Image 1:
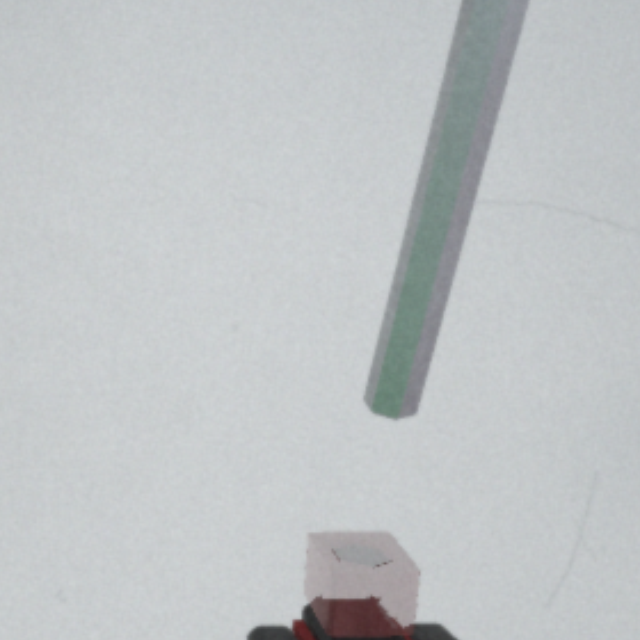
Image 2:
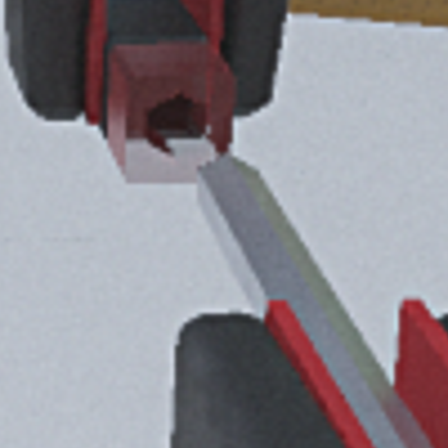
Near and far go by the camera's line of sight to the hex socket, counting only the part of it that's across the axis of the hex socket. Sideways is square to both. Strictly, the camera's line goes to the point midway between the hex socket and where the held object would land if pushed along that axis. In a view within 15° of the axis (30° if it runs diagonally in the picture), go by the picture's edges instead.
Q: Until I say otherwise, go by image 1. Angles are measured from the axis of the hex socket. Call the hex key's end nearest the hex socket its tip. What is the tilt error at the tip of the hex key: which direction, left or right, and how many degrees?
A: Left, 8°
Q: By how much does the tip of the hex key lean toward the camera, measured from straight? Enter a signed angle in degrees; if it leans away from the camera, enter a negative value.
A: -6°
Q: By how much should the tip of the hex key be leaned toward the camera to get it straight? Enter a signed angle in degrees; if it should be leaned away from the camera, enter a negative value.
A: 6°
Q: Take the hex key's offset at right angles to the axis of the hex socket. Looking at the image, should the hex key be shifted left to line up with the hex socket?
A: Yes
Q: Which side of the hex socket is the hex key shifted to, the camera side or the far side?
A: The camera side, 2.5 mm.
